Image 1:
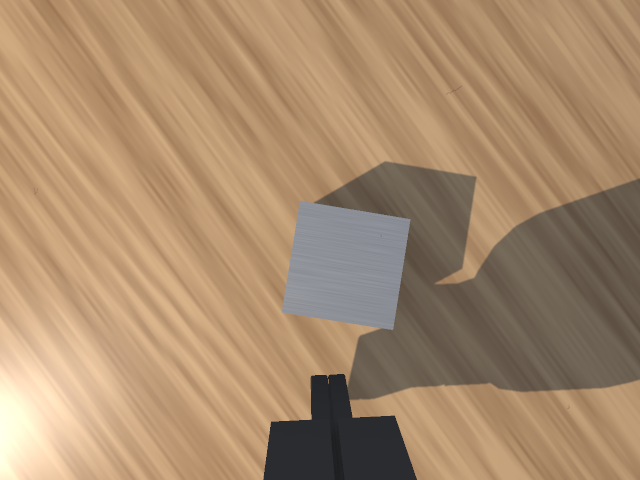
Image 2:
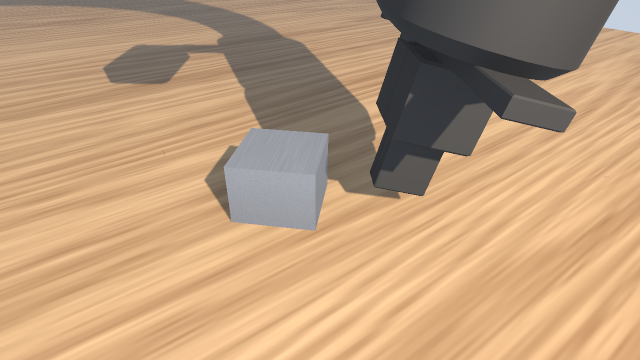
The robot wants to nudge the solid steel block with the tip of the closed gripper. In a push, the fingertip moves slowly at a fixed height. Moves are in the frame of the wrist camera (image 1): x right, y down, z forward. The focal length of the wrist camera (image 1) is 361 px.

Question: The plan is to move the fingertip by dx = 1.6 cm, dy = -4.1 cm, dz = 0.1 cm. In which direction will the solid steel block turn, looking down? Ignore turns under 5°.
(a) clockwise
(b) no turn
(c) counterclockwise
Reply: c

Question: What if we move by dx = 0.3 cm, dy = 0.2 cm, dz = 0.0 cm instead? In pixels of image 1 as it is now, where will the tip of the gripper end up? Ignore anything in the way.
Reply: (337, 406)

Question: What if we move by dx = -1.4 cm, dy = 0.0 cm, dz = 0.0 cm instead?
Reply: (290, 401)
